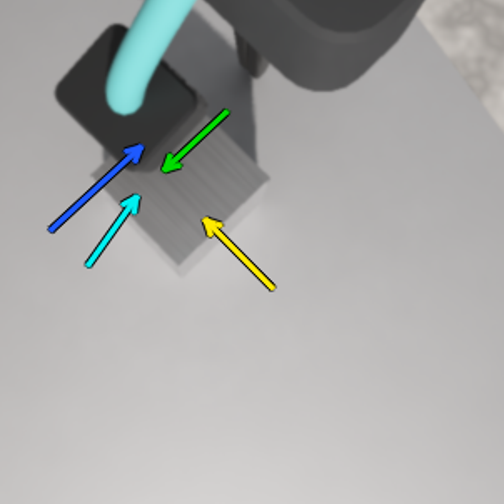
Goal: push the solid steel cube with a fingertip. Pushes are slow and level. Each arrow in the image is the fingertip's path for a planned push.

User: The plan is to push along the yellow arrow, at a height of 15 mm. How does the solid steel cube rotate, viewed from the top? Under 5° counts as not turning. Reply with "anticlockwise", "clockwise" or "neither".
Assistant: neither
